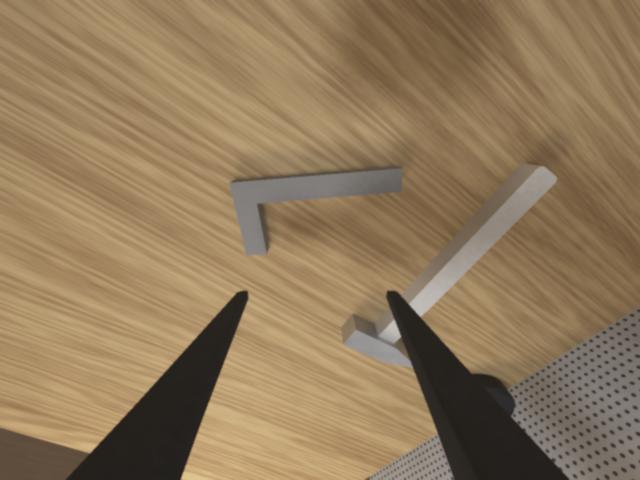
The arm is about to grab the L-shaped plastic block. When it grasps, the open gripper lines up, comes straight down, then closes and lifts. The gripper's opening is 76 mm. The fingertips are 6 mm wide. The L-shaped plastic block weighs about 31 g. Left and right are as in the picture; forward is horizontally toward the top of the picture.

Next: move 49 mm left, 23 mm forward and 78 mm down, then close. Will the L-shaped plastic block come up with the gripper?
Yes.

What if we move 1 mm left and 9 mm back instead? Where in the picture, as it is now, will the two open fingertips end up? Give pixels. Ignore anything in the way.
[248, 306] and [383, 306]
